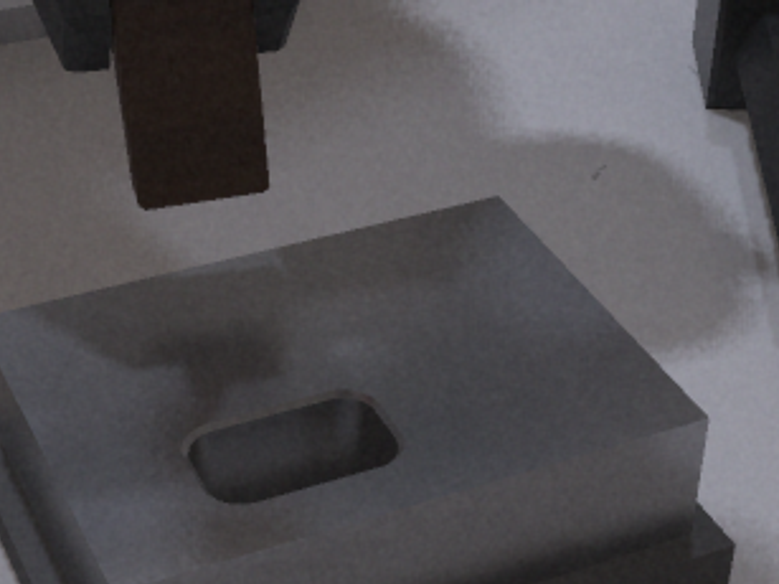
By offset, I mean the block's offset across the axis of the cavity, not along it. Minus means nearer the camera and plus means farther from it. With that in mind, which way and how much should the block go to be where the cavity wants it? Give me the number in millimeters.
-33.1 mm
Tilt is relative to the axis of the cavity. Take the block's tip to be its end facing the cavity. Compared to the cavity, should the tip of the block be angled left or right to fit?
Left.
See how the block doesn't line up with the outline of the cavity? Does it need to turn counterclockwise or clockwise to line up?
counterclockwise
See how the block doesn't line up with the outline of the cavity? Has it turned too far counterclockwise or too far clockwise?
clockwise
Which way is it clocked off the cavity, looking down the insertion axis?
Clockwise
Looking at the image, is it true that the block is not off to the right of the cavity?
Yes
